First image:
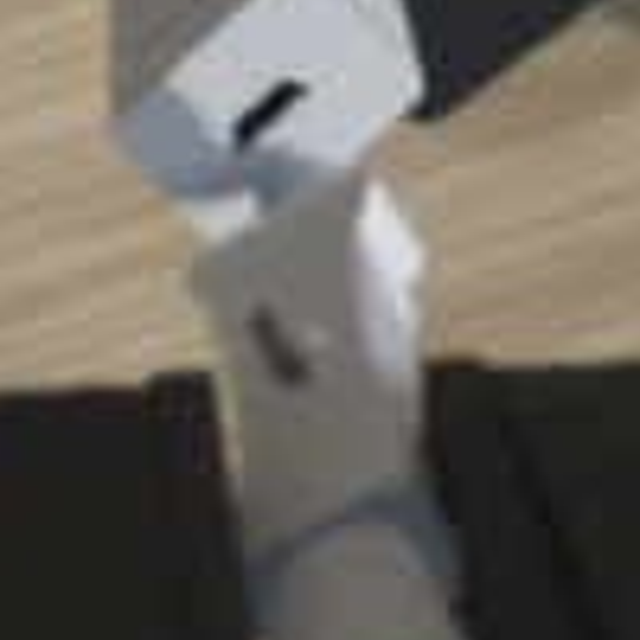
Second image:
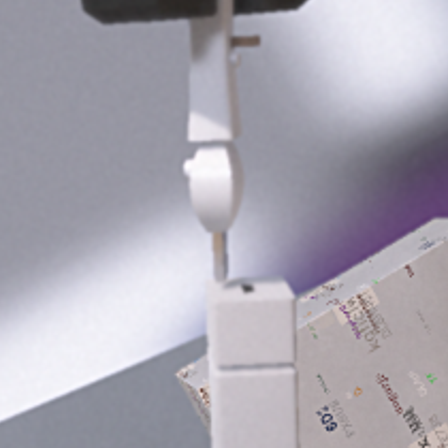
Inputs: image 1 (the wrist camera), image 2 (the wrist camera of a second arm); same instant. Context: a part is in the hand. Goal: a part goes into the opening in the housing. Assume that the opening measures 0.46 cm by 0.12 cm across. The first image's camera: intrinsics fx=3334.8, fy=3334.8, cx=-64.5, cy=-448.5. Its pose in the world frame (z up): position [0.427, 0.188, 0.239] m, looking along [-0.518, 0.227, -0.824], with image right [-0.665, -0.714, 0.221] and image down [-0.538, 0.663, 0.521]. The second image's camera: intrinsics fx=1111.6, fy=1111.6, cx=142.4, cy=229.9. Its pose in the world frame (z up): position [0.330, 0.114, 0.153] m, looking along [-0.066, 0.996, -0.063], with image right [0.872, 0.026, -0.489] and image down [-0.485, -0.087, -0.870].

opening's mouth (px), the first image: [265, 112]
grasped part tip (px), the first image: [289, 175]
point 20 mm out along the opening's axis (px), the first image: [290, 295]
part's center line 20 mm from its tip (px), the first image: [317, 369]
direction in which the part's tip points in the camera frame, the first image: [0.05, -0.18, 0.98]
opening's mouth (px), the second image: [247, 288]
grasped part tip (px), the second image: [221, 280]
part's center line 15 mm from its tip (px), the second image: [216, 135]
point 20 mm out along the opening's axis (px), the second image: [240, 92]
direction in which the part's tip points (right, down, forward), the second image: [0.05, 0.99, 0.15]
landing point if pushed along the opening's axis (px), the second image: [222, 287]
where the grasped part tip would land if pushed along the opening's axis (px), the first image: [288, 169]
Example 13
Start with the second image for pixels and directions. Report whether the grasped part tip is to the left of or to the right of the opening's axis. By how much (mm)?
3 mm left
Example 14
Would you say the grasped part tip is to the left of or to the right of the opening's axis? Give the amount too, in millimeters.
3 mm left
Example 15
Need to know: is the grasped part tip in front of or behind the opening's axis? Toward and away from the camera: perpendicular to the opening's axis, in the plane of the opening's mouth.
behind
